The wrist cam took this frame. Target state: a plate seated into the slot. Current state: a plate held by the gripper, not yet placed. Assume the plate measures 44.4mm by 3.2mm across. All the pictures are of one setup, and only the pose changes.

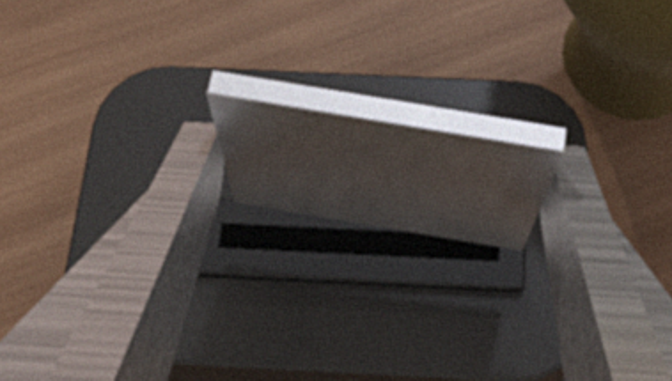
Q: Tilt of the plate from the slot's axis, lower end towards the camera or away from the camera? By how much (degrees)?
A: 1° away
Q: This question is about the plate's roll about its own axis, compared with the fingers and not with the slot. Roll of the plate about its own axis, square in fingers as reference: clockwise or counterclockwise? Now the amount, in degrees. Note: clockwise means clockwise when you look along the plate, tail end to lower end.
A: 6° clockwise
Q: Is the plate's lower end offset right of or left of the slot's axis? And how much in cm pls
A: 0.4 cm right
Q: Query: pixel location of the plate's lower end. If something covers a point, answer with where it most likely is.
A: (379, 216)

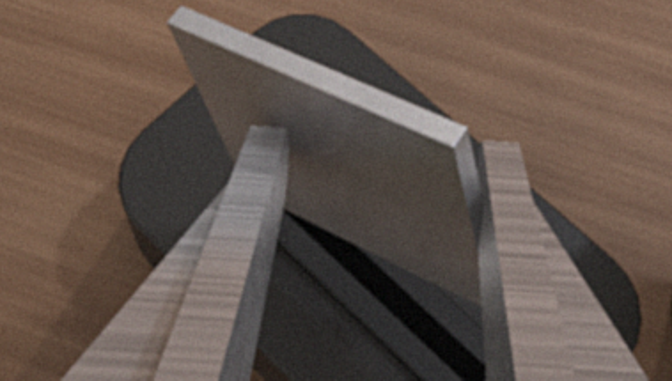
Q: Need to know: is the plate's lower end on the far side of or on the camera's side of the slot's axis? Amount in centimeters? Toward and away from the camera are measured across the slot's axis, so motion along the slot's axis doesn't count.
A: 0.1 cm to the far side
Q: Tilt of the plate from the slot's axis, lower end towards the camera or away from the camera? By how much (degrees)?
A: 10° towards
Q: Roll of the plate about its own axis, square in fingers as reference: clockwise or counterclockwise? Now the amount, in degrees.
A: 29° clockwise
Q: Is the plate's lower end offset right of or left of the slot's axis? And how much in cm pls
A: 0.2 cm left
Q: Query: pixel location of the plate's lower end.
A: (368, 240)

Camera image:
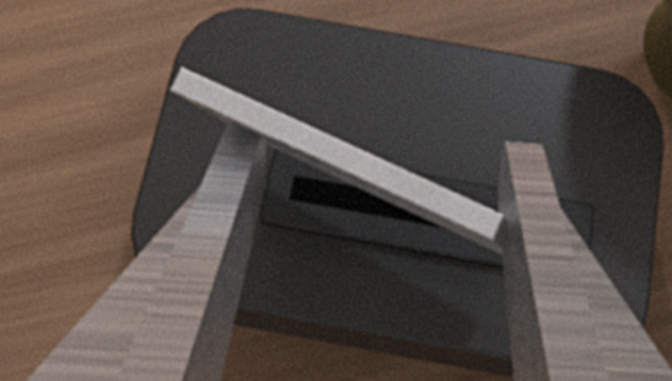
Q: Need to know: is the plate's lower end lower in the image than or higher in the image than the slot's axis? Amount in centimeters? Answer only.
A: 0.1 cm higher
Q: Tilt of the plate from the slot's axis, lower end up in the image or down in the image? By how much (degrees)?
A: 8° up
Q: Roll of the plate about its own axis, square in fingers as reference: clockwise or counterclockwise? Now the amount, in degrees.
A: 22° clockwise
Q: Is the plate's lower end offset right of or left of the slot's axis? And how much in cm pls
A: 0.8 cm left
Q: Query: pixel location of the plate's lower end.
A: (382, 186)
